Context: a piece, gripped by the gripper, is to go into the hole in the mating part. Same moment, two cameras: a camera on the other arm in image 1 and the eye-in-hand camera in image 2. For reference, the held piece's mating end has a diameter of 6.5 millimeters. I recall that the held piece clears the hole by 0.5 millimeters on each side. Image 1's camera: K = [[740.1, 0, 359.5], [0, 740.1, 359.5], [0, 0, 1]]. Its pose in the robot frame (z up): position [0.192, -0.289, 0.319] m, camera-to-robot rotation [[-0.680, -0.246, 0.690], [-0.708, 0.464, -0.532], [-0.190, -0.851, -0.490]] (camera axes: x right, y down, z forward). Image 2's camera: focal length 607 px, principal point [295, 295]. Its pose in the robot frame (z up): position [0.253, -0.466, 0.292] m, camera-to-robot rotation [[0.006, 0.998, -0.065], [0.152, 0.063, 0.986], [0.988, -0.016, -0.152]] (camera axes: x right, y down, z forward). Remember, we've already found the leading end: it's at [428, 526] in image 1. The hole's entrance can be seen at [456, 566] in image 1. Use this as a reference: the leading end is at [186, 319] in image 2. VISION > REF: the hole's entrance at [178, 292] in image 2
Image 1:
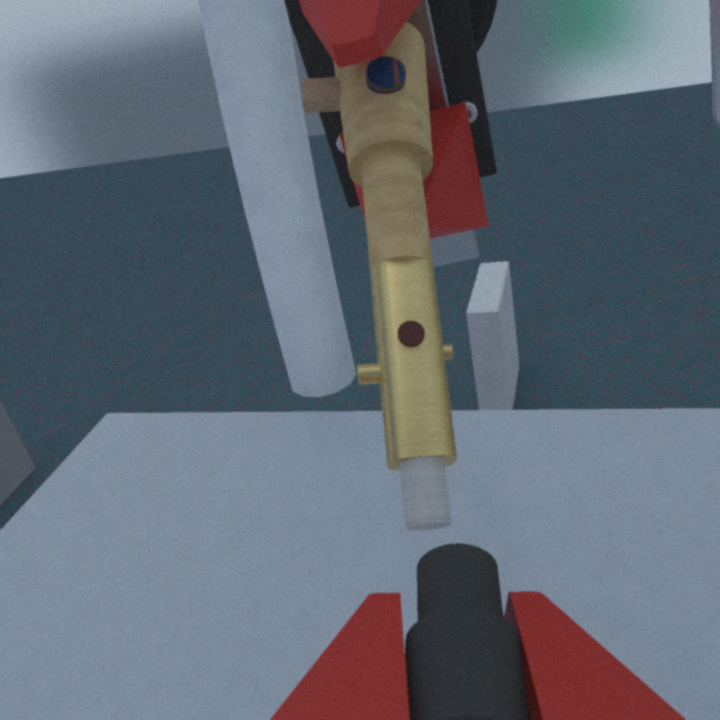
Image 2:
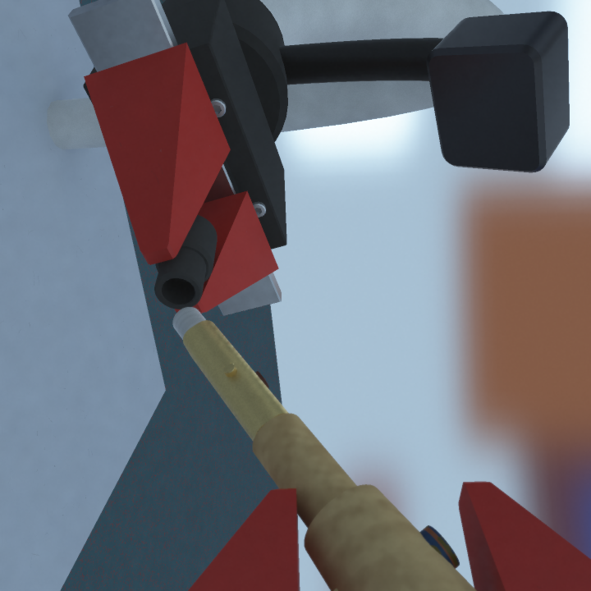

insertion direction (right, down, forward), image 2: [-0.02, -0.61, 0.79]
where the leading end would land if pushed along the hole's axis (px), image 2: [189, 303]
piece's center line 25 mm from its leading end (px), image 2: [238, 386]
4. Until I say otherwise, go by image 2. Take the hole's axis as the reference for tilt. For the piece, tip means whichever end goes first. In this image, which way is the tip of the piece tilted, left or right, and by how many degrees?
Left, 28.7 degrees
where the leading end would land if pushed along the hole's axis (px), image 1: [429, 560]
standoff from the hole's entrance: 5.6 mm
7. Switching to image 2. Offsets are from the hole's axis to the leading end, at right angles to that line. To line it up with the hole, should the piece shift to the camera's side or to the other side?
the camera's side
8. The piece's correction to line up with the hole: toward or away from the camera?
Toward
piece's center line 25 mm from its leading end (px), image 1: [410, 357]
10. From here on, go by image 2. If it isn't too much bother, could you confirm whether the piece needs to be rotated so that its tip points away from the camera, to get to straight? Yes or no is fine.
No
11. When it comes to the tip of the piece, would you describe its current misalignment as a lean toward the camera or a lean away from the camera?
Away
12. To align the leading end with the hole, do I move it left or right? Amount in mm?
2.9 mm left
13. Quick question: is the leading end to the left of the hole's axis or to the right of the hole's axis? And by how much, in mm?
2.9 mm right
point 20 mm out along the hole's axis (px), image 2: [164, 354]
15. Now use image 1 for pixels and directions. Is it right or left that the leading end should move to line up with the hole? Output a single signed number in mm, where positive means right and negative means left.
3.5
